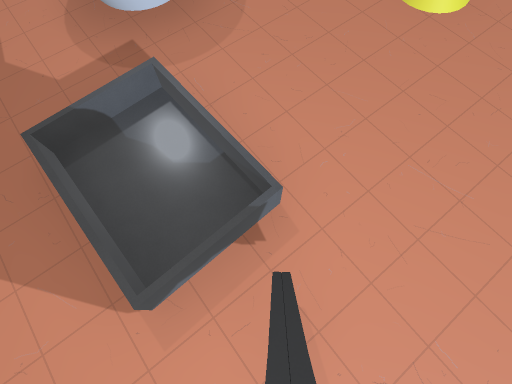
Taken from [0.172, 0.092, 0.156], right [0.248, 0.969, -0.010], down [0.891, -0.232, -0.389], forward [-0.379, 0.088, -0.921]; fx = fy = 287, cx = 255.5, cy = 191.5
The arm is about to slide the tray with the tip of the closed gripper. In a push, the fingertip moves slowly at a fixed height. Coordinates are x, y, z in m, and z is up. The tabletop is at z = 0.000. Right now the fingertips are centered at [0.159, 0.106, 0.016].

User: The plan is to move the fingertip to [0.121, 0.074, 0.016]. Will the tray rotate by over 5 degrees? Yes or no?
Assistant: No
